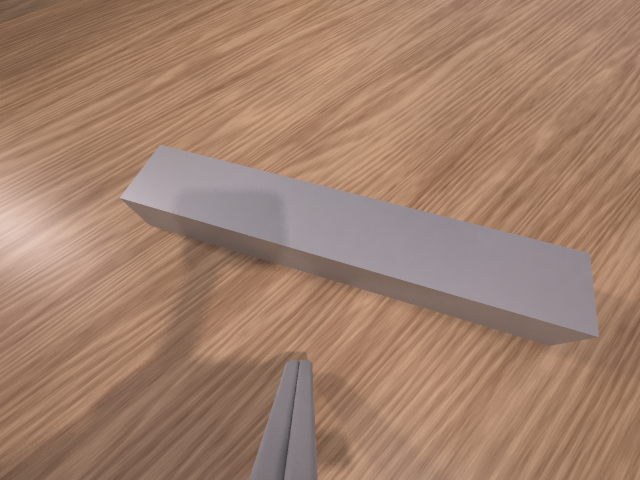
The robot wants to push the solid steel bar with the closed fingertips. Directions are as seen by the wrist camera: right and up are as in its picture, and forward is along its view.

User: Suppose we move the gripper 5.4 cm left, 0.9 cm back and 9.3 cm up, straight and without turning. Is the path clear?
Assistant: Yes
